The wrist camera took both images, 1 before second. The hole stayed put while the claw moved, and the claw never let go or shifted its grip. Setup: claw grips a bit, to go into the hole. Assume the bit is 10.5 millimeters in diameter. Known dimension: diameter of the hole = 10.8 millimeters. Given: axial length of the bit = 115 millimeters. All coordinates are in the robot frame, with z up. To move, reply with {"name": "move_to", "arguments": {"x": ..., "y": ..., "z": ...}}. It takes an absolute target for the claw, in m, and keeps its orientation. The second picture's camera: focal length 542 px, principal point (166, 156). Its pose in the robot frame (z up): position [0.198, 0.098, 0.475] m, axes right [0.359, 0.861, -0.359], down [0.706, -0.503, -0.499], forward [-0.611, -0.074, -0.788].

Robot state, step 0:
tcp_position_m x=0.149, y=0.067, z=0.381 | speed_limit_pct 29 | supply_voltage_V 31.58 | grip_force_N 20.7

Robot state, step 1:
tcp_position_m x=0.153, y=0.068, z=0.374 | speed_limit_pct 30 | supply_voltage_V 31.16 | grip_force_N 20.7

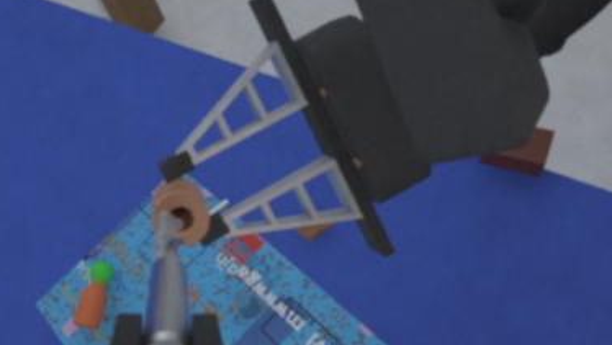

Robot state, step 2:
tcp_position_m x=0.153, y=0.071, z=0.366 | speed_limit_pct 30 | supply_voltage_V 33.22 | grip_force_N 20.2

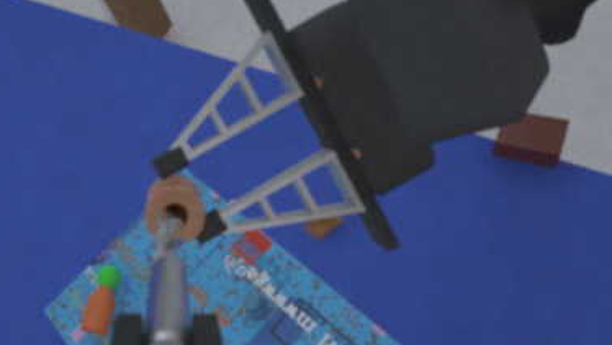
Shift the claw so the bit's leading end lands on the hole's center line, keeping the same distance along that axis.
{"name": "move_to", "arguments": {"x": 0.153, "y": 0.073, "z": 0.366}}
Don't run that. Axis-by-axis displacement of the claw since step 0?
x=0.004, y=0.004, z=-0.015
